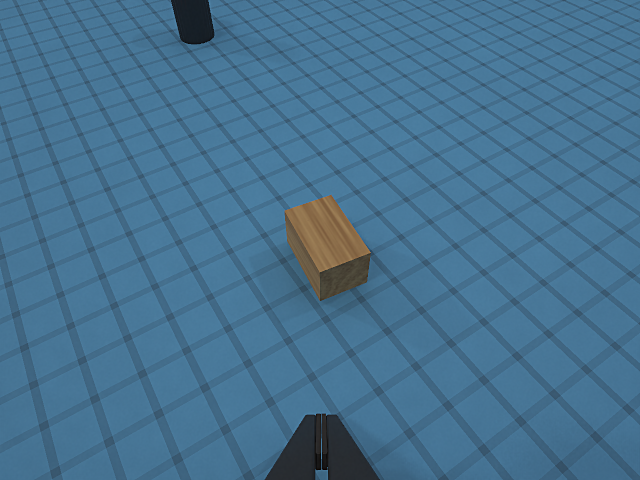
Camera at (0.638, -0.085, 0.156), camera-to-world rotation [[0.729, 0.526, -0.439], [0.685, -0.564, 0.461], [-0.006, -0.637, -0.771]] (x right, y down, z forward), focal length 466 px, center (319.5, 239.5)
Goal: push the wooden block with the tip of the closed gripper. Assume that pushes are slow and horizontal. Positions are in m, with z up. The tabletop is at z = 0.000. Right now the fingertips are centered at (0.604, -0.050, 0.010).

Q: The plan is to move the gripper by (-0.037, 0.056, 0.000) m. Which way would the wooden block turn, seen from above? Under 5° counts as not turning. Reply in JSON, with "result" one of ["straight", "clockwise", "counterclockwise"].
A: {"result": "counterclockwise"}

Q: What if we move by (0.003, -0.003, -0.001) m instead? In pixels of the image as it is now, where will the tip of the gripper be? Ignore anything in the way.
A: (322, 433)
